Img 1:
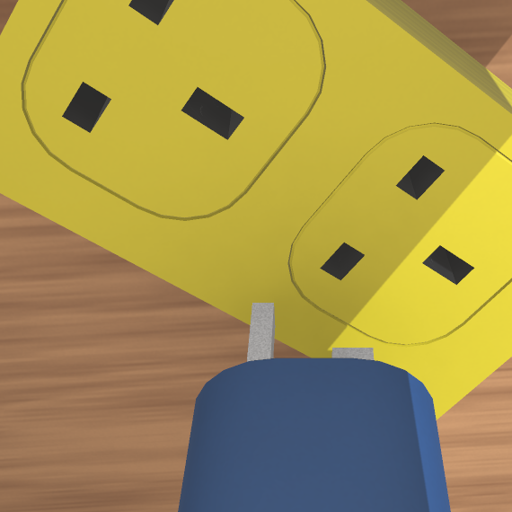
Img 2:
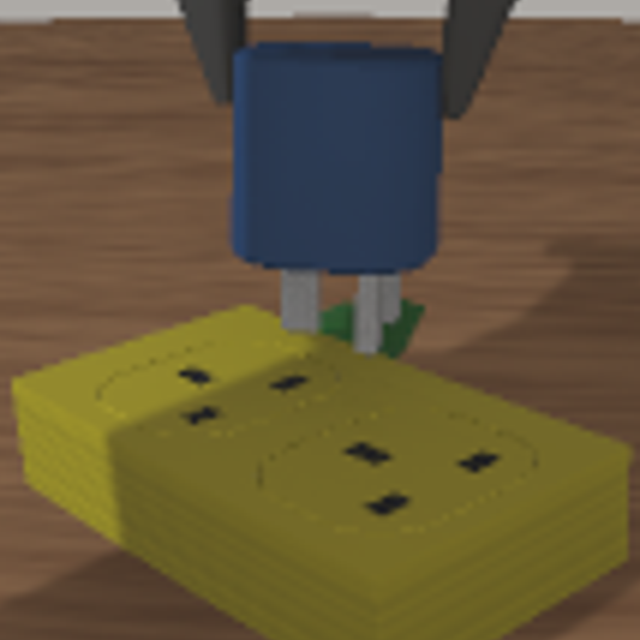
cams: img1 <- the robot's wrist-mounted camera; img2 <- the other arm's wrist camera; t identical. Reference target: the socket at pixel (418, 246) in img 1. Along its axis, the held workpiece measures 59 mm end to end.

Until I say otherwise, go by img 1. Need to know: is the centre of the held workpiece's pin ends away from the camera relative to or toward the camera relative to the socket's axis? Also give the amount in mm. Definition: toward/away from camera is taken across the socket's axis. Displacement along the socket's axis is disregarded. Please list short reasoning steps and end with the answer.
Img 1: tip at [314, 352], socket at [418, 246]
Img 2: tip at [334, 331], socket at [217, 385]
Let g be the gap along the axis, d the offset away from img 1's camera, and s the offset to the right in img 1
s ≈ -23.0 mm
In img 1 it looks 14.8 mm out along the axis: 0.58 g + 0.8 d + 0.12 s = 14.8
In img 2 it looks 9.3 mm out along the axis: 0.92 g + 0.38 d + 0.06 s = 9.3
Solving: g = 3.6 mm, d = 19.3 mm
=> Away, 19.3 mm

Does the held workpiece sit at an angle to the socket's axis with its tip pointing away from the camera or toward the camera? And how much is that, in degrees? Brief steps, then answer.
If it were straight, the held workpiece would be seen about 43° from end-on
It's seen about 47° from end-on
Its rear end leans 47 - 43 = 4° away from the camera, so its tip points toward the camera
=> Toward, 4°

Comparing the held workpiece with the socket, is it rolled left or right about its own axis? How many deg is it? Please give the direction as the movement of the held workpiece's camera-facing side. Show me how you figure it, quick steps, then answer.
Across its tip, its midline runs from [256, 352] to [372, 352]
Matched to the socket, that would run from [266, 328] to [359, 376]
So it's rolled about 37° left
=> Left, 37°

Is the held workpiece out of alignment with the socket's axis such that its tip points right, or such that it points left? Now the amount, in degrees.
Right, 3°

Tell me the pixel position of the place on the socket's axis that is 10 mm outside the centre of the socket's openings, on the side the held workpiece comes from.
[427, 278]

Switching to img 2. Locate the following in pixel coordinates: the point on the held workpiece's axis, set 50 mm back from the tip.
[340, 95]

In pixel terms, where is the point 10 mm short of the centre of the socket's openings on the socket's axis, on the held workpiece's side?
[214, 338]

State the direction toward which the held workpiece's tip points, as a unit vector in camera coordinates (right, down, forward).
[-0.07, 0.97, 0.22]

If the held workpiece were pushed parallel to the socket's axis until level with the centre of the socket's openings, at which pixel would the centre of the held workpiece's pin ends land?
[335, 348]

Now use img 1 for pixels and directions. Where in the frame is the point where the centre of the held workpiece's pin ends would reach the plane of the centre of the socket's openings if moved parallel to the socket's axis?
[313, 340]

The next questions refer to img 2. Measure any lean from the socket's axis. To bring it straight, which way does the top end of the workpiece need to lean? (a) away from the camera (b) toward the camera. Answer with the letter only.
b

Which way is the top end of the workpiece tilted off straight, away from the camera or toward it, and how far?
Away from the camera, 4 degrees

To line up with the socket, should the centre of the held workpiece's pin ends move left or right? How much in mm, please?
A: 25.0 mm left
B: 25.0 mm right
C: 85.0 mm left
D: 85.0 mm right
A

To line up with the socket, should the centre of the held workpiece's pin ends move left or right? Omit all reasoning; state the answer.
Left
